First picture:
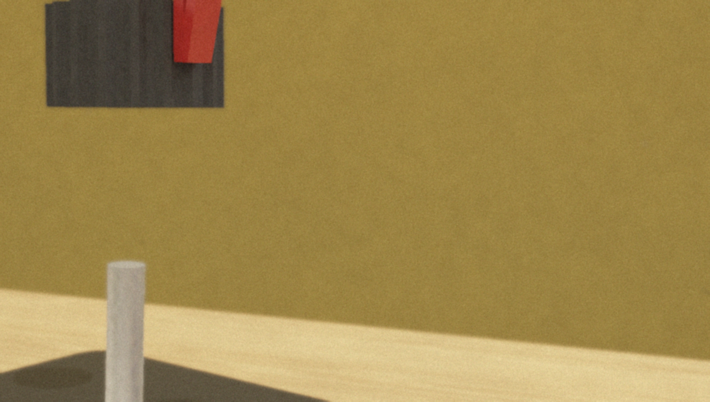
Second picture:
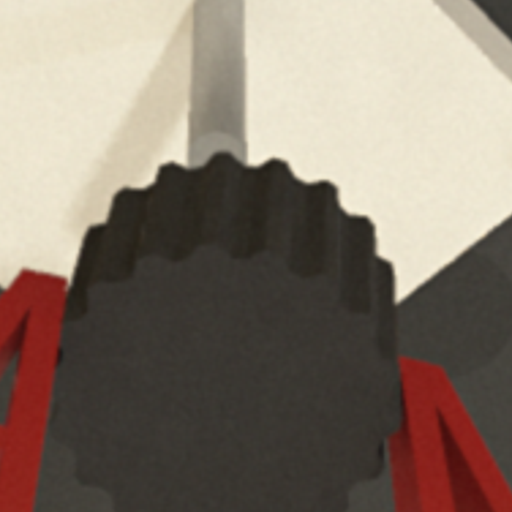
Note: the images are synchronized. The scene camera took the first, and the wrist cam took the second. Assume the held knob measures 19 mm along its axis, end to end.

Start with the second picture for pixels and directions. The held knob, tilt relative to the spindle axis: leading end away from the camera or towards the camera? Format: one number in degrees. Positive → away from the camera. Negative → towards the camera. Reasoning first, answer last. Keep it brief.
Leading end at x=234, y=298
10 mm back along its center line: x=227, y=350
If it were straight, that would be at x=234, y=352
The difference has a component of 2.2 px towards the camera
At about 8.59 px/mm, that's 2.2 / 8.59 = 0.3 mm
Its back end leans asin(0.3 / 10) = 2° that way, so its leading end points away from the camera
=> 2
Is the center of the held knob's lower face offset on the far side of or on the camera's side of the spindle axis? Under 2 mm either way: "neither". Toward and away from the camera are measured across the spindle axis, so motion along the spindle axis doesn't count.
neither
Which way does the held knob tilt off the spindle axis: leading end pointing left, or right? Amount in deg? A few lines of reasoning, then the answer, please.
Leading end at x=234, y=298
10 mm back along its center line: x=227, y=350
If it were straight, that would be at x=234, y=352
The difference has a component of 6.3 px left
At about 10.23 px/mm, that's 6.3 / 10.23 = 0.6 mm
Its back end leans asin(0.6 / 10) = 3° that way, so its leading end points right
=> 3° right
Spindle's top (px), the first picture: x=126, y=264
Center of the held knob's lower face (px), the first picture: x=136, y=107
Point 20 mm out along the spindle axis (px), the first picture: x=127, y=162
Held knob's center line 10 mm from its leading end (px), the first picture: x=136, y=54
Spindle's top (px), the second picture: x=216, y=159
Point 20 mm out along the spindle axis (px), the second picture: x=215, y=245
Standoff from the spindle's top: 30.8 mm
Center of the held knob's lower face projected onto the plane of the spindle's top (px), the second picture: x=233, y=159
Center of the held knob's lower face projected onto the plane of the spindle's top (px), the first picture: x=133, y=265
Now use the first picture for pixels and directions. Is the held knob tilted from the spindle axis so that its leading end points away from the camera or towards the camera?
Towards
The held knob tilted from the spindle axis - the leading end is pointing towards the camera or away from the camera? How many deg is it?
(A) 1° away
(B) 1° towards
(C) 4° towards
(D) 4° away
C
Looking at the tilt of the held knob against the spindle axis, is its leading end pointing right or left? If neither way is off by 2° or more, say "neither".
neither
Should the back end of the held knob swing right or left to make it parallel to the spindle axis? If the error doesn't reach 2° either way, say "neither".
neither
